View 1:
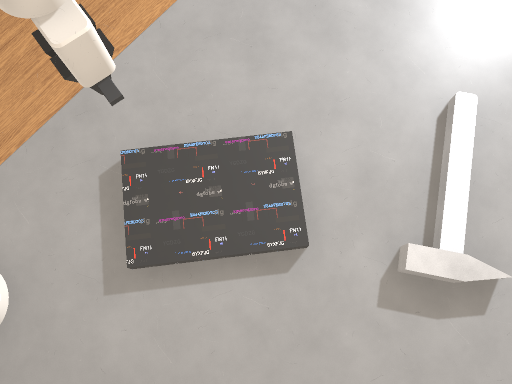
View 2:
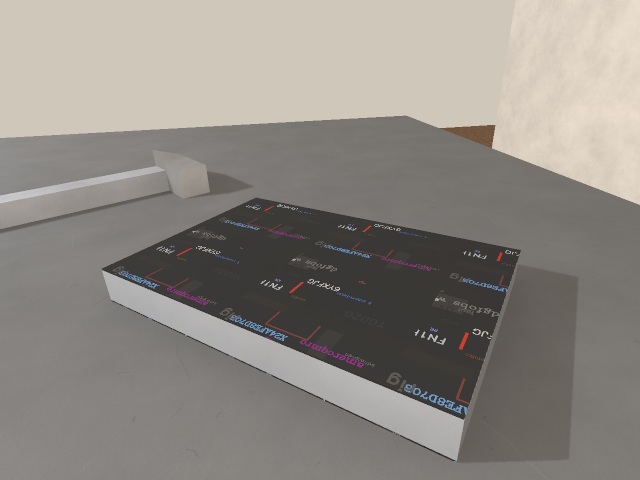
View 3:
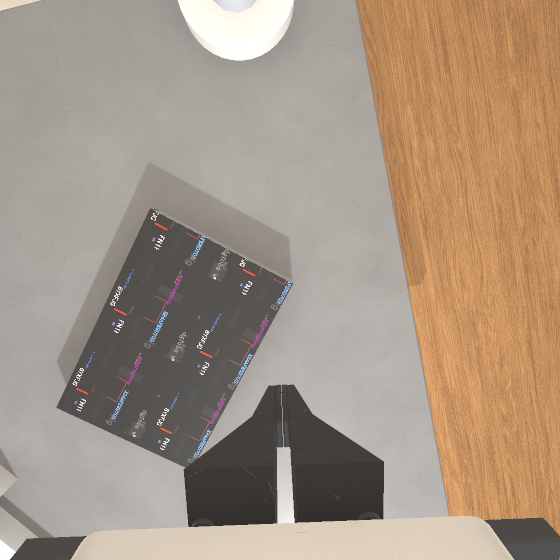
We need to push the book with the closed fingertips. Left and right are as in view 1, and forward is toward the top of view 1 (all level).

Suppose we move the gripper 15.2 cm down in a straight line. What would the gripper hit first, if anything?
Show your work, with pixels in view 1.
Path of the gripper's tip: (104, 87) to (146, 148)
Height above the table: 16.7 cm to 1.5 cm
After 14.6 cm, a finger hits the book at (141, 149).
Answer: The book
